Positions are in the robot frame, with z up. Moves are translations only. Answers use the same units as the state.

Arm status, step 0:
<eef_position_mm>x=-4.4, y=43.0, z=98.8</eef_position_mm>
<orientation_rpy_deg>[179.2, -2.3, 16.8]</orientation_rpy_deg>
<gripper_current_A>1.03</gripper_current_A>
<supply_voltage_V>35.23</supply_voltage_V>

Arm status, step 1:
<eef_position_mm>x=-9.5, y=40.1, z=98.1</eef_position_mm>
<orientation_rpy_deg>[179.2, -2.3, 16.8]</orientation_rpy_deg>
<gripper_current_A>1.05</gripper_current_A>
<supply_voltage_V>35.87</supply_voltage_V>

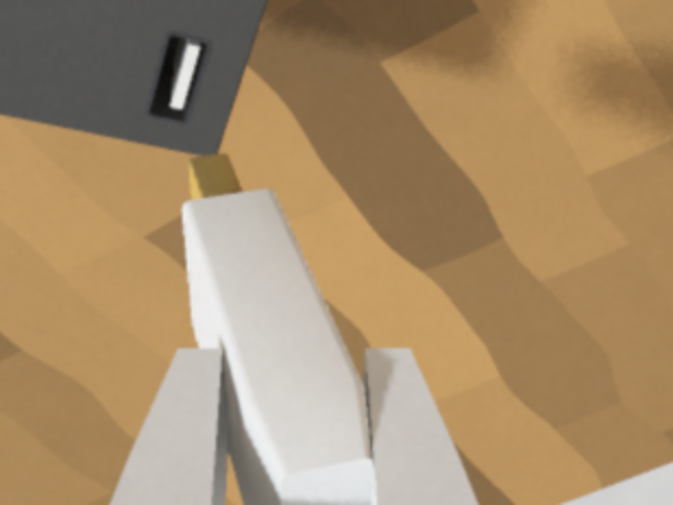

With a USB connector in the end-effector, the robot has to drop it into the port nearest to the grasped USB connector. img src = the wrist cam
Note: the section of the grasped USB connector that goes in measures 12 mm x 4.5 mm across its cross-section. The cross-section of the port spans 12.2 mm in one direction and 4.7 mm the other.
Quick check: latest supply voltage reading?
35.87 V

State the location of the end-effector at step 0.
x=-4.4, y=43.0, z=98.8

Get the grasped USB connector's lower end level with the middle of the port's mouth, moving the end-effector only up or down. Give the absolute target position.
x=-9.5, y=40.1, z=81.6
